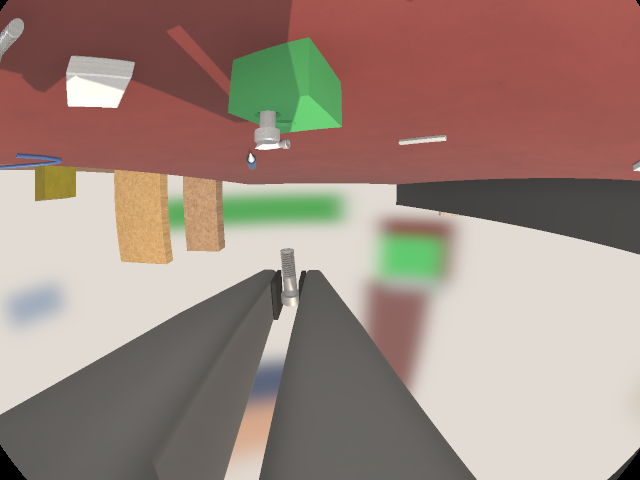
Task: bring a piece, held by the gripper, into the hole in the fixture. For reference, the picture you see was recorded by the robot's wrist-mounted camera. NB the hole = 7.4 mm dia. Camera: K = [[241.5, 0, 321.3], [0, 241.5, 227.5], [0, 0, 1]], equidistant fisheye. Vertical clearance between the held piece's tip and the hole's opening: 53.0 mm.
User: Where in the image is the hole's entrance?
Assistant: (284, 123)
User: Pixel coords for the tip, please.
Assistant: (286, 249)
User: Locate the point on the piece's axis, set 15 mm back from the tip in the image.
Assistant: (290, 282)
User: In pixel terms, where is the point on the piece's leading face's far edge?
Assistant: (286, 248)
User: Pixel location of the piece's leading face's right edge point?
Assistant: (293, 249)
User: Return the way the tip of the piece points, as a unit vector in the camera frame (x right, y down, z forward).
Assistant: [-0.05, -0.98, -0.18]
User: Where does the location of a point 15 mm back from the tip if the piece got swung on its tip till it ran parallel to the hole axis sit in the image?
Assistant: (288, 283)
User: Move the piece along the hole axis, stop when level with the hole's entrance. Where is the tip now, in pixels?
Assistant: (285, 123)
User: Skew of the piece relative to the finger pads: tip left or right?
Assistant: Left
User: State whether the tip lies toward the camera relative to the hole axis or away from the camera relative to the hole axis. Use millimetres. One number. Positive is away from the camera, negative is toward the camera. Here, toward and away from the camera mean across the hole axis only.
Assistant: -0.3
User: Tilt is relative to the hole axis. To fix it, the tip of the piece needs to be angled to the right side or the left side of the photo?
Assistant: It needs to be angled to the right side.
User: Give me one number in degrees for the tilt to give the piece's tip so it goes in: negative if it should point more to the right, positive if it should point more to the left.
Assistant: -3°
